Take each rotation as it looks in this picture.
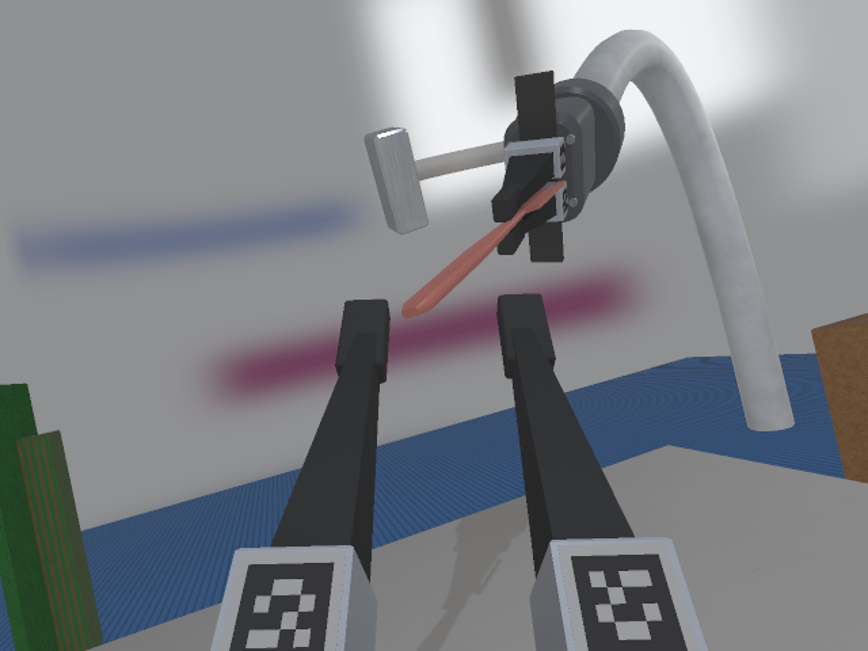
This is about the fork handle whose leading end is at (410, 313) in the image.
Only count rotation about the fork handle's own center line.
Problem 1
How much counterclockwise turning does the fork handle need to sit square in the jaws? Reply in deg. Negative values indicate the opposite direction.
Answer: -18.8
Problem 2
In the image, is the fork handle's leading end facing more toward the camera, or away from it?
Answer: toward
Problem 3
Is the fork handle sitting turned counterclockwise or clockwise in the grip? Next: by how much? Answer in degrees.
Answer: 18.8° counterclockwise
